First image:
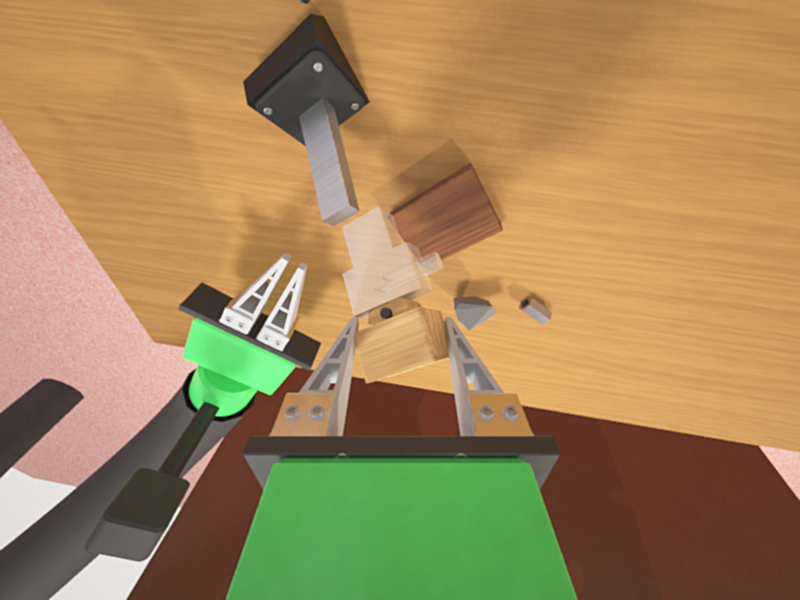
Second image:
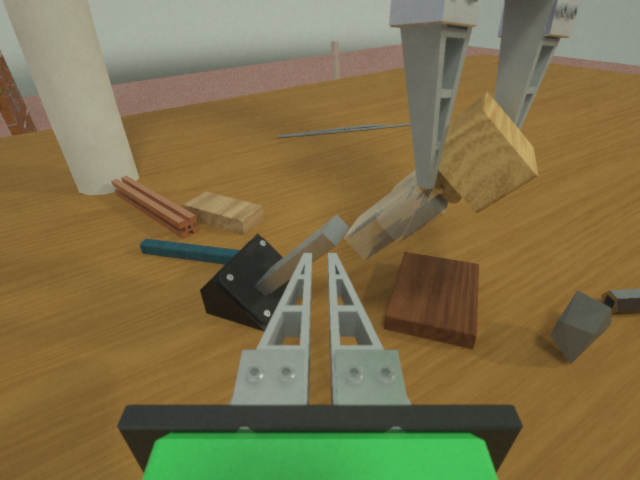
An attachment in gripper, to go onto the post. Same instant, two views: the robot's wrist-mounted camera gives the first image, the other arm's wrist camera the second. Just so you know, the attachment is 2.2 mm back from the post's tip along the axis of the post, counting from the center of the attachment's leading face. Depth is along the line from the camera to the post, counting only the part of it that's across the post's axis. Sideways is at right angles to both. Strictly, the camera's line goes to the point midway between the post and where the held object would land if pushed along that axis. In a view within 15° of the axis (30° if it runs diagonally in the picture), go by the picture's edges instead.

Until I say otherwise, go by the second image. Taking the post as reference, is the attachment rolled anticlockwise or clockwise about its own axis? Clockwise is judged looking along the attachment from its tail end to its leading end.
Clockwise

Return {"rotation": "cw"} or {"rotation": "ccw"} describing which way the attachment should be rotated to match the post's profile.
{"rotation": "ccw"}

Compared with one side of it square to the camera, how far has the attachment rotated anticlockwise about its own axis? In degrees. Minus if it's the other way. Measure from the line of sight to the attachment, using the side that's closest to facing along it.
+12

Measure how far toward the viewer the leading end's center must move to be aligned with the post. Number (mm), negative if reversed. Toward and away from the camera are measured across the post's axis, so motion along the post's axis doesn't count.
+10

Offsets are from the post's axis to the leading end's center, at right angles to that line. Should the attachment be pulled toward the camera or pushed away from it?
pulled

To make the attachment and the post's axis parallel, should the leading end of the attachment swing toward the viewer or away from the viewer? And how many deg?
3° away

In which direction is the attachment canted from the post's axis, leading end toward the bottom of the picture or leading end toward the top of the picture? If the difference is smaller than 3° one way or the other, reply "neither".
neither

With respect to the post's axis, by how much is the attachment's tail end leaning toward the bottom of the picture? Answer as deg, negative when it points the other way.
0

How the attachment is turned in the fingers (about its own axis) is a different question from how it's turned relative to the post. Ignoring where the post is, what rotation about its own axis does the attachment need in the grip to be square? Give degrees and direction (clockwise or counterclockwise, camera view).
27° clockwise
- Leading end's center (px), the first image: [367, 221]
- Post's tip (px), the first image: [341, 216]
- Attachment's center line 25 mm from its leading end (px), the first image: [380, 263]
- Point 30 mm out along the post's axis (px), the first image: [353, 270]
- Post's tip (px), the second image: [336, 229]
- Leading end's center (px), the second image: [361, 237]
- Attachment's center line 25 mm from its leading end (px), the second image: [398, 211]
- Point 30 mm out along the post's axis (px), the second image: [379, 196]
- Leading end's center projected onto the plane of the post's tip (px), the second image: [358, 239]
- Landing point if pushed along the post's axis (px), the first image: [366, 217]

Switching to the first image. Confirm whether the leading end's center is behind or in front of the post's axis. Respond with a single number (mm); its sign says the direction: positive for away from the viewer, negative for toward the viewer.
+7
